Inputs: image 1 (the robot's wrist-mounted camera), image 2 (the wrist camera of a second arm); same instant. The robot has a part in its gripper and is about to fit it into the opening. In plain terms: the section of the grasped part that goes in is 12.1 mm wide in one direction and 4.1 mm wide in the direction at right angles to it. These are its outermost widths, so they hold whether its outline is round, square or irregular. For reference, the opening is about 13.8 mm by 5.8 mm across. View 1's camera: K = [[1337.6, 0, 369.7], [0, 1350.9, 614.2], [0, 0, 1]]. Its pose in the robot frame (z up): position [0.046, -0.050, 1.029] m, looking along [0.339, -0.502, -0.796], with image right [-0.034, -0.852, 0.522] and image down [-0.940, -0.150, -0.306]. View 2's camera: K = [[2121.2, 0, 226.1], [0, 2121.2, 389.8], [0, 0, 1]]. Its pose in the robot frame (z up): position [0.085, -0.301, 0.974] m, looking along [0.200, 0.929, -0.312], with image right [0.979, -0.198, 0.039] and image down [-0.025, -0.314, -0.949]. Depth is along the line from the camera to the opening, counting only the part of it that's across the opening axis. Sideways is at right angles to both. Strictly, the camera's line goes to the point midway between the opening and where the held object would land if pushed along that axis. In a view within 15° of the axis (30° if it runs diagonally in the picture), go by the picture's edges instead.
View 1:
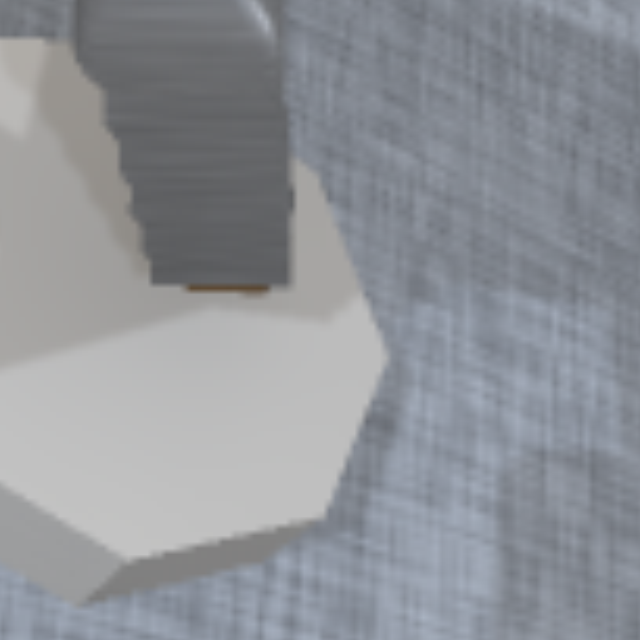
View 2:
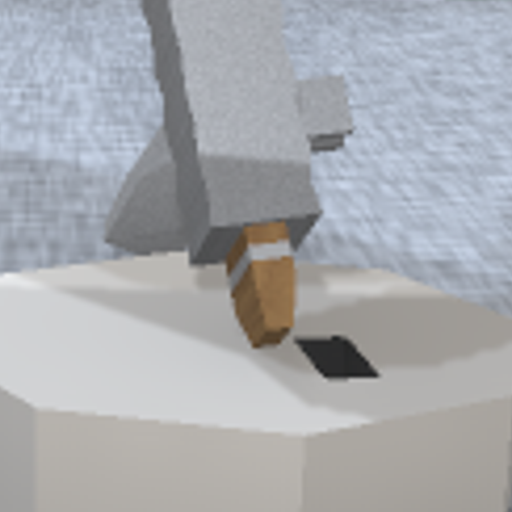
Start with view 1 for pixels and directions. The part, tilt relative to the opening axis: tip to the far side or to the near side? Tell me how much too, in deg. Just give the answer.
far side, 23°
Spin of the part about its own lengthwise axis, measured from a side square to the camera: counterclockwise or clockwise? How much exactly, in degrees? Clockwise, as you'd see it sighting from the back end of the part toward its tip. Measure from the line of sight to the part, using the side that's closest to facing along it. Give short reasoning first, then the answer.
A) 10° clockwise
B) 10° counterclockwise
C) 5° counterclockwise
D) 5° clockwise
Across its tip, its midline runs from x=194, y=281 to x=266, y=282
Square to the camera, that would run from x=194, y=287 to x=265, y=276
So it's rolled about 10° clockwise
=> A
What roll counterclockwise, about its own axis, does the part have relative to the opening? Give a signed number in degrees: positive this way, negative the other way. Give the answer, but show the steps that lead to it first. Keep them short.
Across its tip, its midline runs from x=194, y=281 to x=266, y=282
Matched to the opening, that would run from x=194, y=281 to x=266, y=282
So it's rolled about 0°
=> 0
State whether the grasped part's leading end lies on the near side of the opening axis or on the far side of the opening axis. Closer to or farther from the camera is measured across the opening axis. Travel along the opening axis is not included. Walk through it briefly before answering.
View 1: tip at x=230, y=281, opening at x=218, y=240
View 2: tip at x=272, y=337, opening at x=335, y=357
Let g be the gap along the axis, d the offset away from view 1's camera, and s the offset to the right in view 1
s ≈ 3.9 mm
In view 1 it looks -2.5 mm out along the axis: 0.67 g + 0.74 d - 0.01 s = -2.5
In view 2 it looks 1.6 mm out along the axis: 0.96 g - 0.09 d - 0.28 s = 1.6
Solving: g = 2.3 mm, d = -5.4 mm
=> near side
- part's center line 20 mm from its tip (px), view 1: x=214, y=184
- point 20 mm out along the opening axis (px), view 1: x=302, y=137
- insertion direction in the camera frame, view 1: [-0.52, 0.31, 0.80]
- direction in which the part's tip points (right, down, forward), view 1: [-0.02, 0.23, 0.97]
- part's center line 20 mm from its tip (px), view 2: x=236, y=145
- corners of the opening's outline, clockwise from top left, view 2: x=291, y=337, x=346, y=336, x=382, y=377, x=324, y=379
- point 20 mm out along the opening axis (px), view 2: x=347, y=160
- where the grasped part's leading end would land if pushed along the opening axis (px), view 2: x=271, y=360
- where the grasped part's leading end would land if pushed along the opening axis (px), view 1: x=221, y=292
